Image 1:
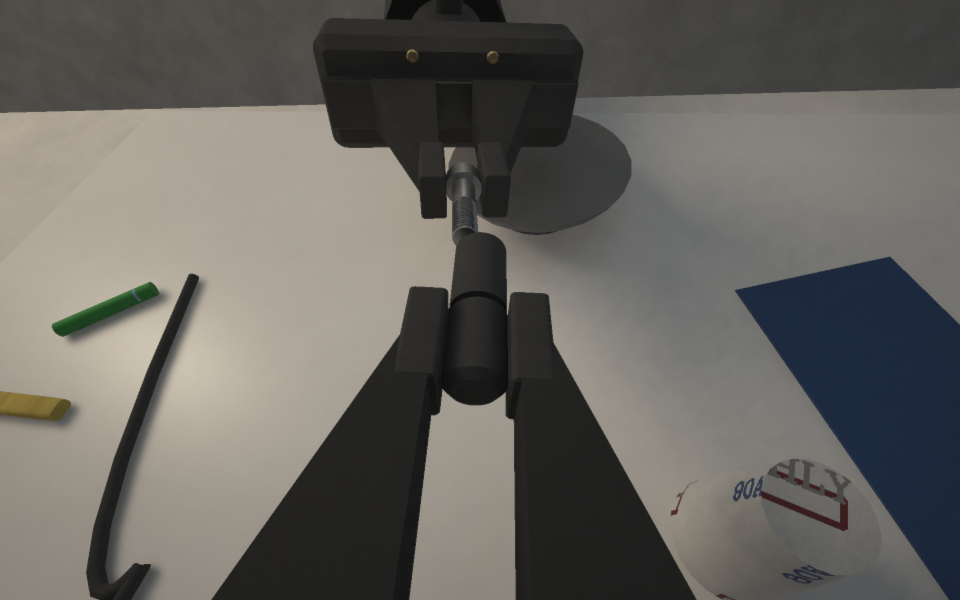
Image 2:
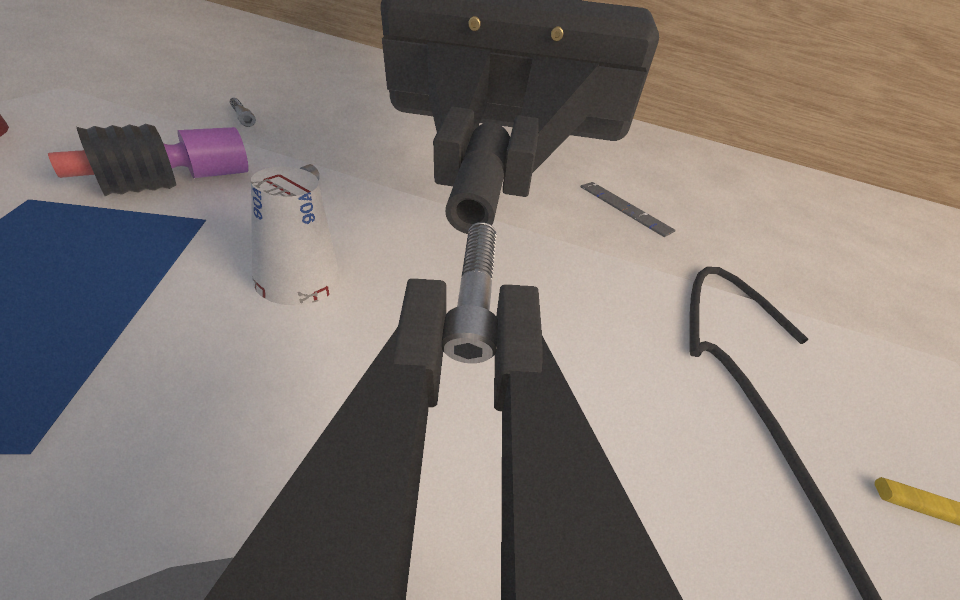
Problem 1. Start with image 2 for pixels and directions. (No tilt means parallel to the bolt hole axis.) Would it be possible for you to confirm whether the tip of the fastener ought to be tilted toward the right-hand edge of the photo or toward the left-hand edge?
It ought to be tilted toward the right-hand edge.

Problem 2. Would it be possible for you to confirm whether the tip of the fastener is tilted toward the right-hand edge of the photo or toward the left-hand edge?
It is tilted toward the left-hand edge.

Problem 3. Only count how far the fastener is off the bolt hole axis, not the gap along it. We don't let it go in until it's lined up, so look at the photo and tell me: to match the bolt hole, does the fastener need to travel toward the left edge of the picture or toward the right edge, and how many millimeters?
Toward the left edge, 4.7 mm

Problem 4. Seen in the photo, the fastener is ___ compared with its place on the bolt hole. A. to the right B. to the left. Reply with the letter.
A

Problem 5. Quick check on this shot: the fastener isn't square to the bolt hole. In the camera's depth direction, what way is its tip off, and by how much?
Toward the camera, 4°

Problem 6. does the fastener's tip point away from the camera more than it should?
no

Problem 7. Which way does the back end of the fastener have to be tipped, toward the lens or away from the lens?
Toward the lens
